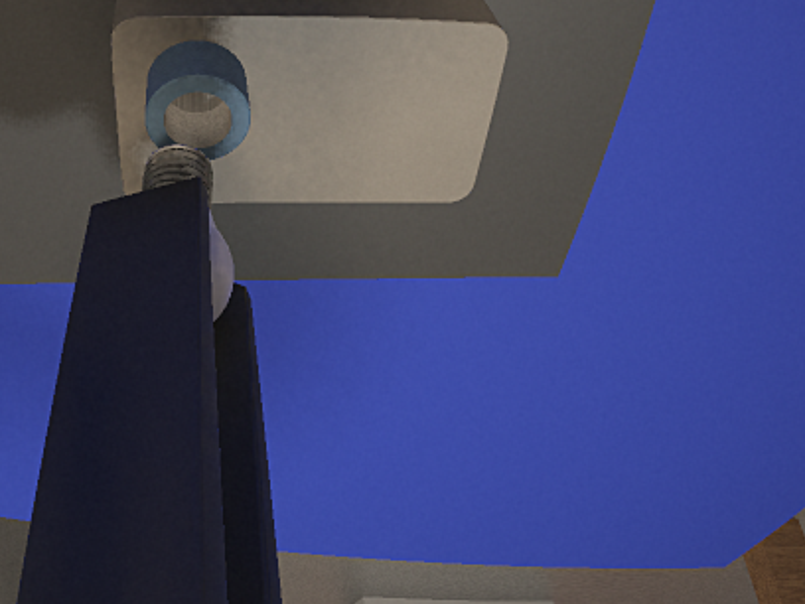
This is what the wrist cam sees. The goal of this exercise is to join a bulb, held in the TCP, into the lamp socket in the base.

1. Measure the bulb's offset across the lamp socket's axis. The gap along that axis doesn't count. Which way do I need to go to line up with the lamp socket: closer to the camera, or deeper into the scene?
Closer to the camera.
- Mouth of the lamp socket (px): (197, 120)
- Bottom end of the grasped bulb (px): (179, 169)
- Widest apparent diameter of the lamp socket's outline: 68 px
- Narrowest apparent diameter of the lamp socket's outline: 56 px
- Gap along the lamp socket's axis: 13.0 mm
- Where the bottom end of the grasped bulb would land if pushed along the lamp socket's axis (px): (179, 126)
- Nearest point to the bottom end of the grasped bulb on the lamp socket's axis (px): (199, 163)
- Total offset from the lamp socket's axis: 3.7 mm
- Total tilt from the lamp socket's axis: 4.3°
